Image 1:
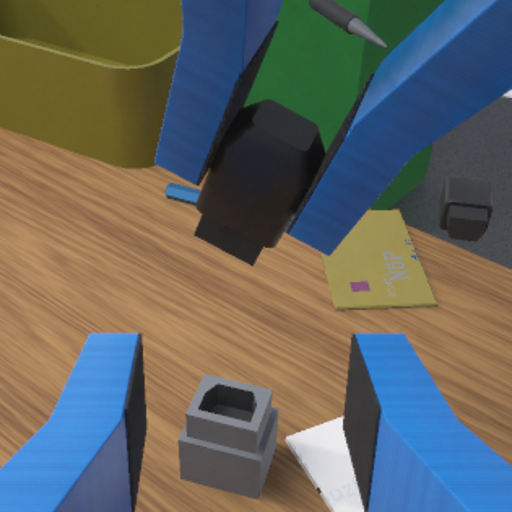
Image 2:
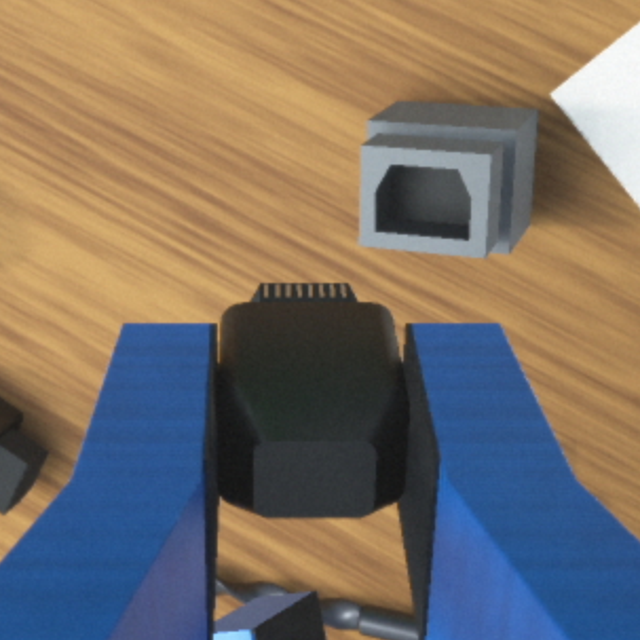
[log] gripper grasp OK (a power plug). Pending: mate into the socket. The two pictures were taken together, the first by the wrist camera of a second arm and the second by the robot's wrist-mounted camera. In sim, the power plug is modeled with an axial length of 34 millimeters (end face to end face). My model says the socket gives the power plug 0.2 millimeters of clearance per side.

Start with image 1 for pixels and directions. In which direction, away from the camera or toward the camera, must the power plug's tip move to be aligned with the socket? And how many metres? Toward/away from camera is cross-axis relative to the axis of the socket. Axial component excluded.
away, 0.0009 m

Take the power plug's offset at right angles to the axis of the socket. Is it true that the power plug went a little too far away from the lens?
No
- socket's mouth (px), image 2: (422, 201)
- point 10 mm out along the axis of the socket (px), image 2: (406, 217)
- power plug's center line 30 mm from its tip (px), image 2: (312, 456)

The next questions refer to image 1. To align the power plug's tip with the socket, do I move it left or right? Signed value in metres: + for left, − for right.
-0.0002
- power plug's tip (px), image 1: (231, 236)

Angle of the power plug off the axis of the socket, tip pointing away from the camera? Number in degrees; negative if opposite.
14

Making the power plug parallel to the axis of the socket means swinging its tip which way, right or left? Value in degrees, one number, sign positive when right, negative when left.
18

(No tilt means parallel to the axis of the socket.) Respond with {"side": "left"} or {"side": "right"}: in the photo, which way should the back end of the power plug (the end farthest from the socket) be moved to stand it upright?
{"side": "left"}
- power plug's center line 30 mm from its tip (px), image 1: (277, 141)
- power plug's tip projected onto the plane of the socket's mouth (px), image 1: (228, 404)

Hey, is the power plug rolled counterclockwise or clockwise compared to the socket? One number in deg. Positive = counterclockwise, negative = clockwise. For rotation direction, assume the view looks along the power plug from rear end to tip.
-2
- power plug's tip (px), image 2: (303, 322)
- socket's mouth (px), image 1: (229, 401)
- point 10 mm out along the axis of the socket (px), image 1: (230, 377)
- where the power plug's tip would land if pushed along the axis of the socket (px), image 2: (422, 207)
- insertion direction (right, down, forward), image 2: [0.36, -0.35, 0.87]
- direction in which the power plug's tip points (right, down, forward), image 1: [-0.29, 0.49, 0.82]
